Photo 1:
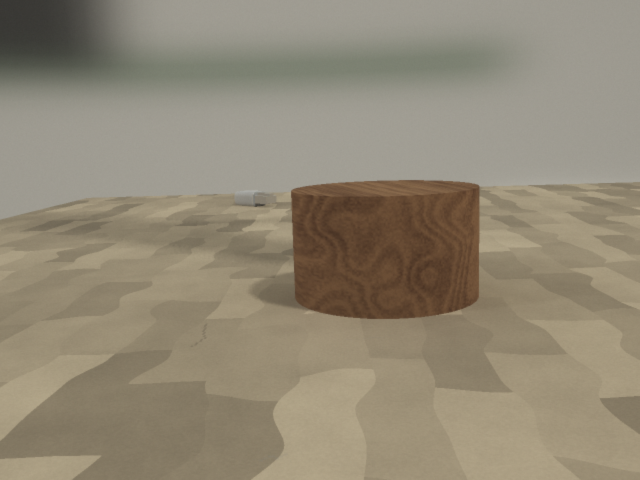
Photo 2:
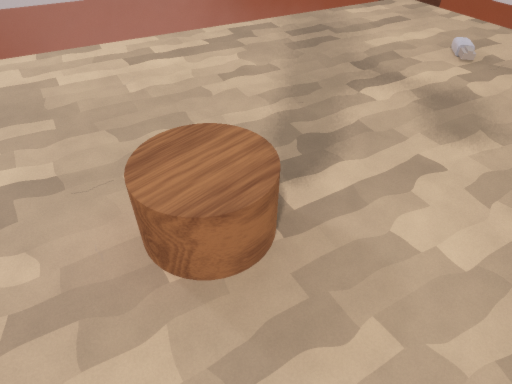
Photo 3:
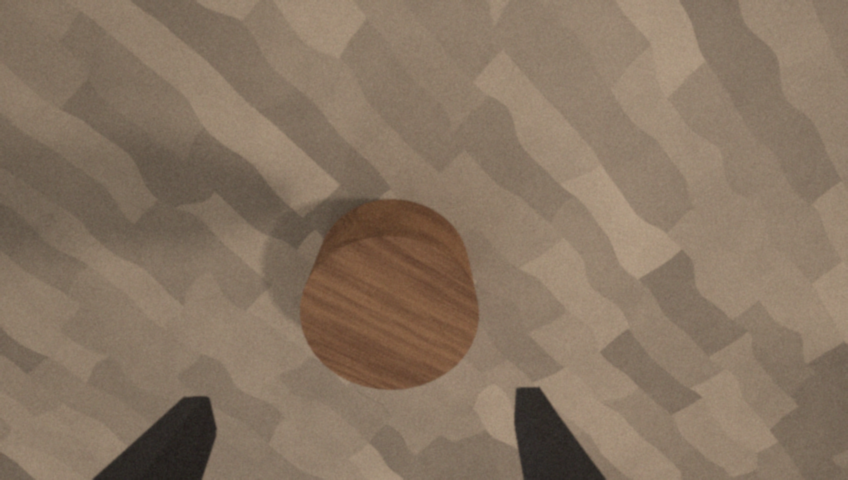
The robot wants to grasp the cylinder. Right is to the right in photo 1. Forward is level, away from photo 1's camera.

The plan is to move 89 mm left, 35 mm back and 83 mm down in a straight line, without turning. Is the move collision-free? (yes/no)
yes
